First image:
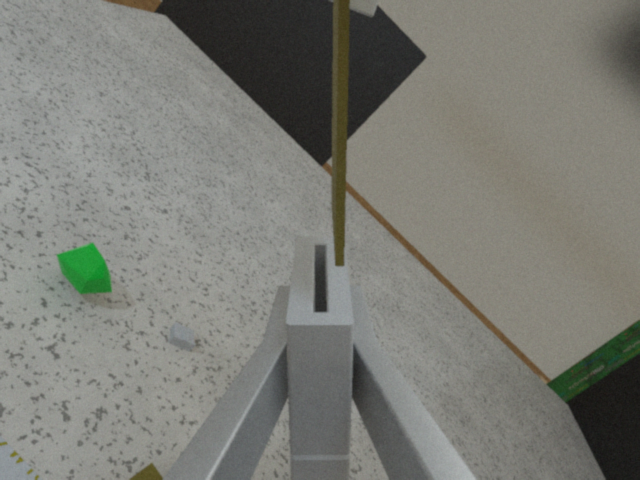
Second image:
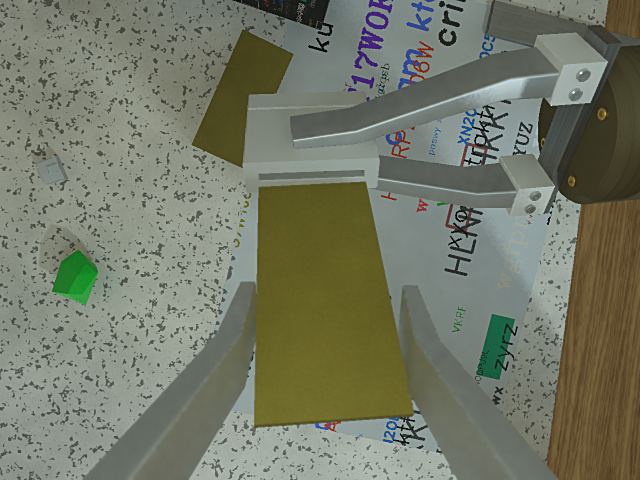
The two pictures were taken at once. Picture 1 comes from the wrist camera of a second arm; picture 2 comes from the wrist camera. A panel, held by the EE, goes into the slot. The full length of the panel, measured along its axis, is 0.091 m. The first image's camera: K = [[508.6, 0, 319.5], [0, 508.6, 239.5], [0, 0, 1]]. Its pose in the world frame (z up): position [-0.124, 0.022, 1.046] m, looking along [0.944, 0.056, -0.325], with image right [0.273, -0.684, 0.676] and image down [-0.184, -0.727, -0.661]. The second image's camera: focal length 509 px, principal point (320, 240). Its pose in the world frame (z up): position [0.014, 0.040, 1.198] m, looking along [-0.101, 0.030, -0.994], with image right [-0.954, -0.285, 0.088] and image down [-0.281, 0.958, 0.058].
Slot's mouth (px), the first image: (319, 272)
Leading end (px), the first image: (337, 232)
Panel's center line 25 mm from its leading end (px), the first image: (338, 137)
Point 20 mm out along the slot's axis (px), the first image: (319, 201)
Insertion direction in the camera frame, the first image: [0.00, 0.93, 0.37]
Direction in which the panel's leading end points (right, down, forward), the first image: [0.00, 0.92, 0.39]
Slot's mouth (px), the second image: (311, 175)
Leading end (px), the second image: (312, 185)
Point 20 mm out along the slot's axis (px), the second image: (313, 210)
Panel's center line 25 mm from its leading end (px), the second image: (316, 233)
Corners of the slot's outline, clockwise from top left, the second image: (259, 174), (363, 170), (363, 177), (259, 181)
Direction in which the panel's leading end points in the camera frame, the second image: [-0.07, -0.72, 0.69]
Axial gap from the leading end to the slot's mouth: 11.5 mm
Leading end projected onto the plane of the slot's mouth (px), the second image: (311, 166)
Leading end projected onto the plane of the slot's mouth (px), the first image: (336, 272)
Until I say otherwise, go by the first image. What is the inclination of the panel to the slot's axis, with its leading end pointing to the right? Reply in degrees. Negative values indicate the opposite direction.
0.0
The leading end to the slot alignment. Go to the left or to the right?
Left
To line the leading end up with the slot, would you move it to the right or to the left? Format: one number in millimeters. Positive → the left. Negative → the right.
4.4
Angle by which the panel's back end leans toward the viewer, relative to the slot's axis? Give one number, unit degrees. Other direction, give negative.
1.1
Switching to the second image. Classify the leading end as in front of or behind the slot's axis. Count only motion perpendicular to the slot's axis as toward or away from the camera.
In front
